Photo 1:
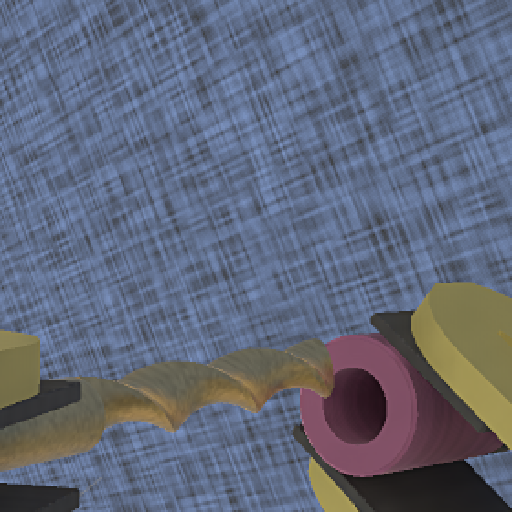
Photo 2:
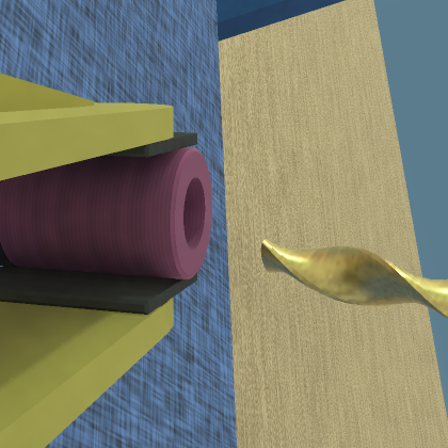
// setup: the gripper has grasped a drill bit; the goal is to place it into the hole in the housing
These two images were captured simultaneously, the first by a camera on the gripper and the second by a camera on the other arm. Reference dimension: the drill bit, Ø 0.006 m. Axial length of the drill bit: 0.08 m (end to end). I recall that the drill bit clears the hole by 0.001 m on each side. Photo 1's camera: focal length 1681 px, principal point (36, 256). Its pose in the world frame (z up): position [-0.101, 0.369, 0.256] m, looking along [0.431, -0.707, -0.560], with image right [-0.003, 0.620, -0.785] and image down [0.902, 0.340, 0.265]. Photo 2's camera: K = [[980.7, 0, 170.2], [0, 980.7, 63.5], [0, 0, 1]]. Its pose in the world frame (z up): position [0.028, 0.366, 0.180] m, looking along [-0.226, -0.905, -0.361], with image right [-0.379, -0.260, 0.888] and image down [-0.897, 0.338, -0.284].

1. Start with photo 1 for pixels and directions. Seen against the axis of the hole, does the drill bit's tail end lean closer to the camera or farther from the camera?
closer

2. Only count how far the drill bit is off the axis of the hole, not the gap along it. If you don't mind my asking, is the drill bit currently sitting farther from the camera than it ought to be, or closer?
closer

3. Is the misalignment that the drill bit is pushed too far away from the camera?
No

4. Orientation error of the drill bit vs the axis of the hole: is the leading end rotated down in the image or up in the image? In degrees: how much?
2° up

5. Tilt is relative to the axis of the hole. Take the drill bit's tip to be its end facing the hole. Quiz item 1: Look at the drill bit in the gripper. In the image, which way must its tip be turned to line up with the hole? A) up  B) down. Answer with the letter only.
B
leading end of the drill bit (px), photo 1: (320, 367)
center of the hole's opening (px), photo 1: (354, 406)
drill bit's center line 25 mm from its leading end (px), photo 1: (196, 391)
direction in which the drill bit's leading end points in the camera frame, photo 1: [0.57, -0.03, 0.82]
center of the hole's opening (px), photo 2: (194, 213)
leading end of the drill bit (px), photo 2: (268, 256)
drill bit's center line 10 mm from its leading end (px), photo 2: (355, 275)
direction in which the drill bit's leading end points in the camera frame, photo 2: [-0.87, -0.12, 0.47]
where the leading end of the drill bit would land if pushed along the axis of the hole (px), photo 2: (198, 251)
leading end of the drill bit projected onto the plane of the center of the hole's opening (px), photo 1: (368, 363)
